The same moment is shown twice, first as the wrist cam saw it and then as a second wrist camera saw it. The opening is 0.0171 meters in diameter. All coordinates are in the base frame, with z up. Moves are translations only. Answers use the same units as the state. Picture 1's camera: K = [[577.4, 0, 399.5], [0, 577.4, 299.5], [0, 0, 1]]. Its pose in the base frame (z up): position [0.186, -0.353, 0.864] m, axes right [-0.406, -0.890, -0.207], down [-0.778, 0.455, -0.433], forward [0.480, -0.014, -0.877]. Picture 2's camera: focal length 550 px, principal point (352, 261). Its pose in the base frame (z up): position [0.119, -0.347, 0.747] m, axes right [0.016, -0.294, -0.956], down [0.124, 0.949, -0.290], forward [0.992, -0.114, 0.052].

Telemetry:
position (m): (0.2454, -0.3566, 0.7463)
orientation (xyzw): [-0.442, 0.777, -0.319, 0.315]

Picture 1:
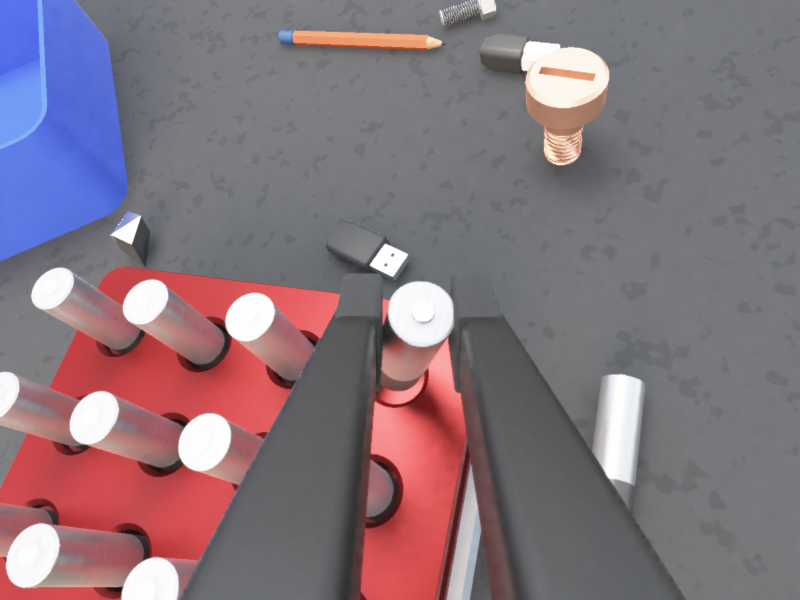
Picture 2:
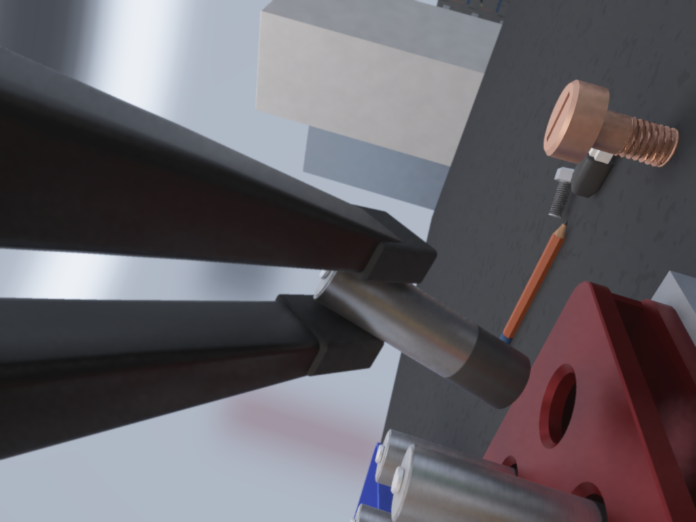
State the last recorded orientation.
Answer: [-0.442, 0.777, -0.319, 0.315]
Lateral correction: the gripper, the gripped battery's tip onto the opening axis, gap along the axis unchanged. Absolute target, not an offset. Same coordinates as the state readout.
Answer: (0.2485, -0.3545, 0.7463)
